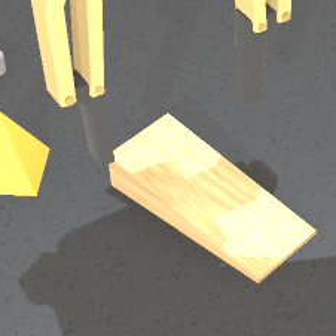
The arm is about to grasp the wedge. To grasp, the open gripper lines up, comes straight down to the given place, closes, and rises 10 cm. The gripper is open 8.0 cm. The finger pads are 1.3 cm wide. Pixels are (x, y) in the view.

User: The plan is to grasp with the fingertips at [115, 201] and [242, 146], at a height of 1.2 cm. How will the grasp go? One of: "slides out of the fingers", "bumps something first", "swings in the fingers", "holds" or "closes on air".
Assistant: holds
